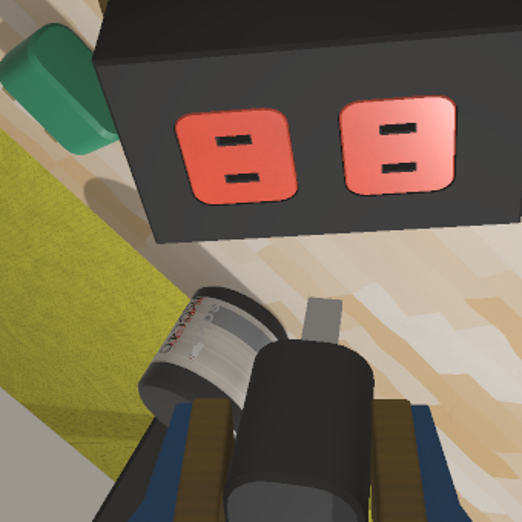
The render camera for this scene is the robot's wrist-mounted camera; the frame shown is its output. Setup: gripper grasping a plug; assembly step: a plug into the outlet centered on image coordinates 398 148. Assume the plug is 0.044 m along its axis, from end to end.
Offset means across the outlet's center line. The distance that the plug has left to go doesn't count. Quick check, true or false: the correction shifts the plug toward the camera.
True
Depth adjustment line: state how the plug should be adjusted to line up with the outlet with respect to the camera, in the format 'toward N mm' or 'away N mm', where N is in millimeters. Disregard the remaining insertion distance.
toward 1.8 mm
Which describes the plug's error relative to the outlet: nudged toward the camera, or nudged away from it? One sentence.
It's nudged away from the camera.
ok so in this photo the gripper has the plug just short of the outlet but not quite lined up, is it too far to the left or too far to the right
too far to the left
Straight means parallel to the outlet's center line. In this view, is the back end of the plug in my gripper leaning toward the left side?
Yes
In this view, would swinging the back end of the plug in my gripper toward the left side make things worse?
Yes
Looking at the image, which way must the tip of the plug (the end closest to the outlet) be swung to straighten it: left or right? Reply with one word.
left
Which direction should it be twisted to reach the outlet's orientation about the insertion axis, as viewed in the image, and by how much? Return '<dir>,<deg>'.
counterclockwise,3.7
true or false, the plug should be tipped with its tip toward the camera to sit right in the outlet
true
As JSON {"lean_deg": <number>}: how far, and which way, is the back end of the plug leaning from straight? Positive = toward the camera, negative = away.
{"lean_deg": 14.6}
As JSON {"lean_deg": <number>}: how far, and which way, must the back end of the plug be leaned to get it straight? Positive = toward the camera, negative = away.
{"lean_deg": -14.6}
